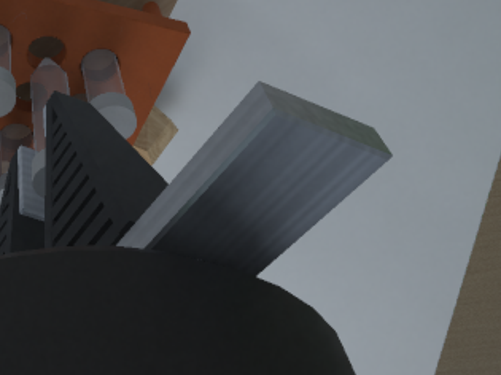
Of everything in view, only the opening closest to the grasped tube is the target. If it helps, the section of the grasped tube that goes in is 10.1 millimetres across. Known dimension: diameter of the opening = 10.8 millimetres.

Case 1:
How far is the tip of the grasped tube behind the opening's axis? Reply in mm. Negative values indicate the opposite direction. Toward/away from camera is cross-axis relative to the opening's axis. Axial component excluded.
2.3
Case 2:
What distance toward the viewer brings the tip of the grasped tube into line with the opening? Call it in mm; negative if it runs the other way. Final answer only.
2.3
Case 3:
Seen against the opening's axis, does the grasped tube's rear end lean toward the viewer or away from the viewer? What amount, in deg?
Away, 1.7°
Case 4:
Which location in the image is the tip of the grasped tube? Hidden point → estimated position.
(47, 61)
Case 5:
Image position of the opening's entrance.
(46, 53)
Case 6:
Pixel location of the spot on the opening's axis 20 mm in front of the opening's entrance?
(51, 95)
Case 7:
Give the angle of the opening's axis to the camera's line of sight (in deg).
31.7°
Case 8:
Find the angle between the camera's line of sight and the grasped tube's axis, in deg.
34.0°
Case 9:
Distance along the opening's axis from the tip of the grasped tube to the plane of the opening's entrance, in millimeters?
0.2 mm
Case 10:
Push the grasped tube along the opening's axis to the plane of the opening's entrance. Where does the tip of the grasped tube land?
(46, 61)
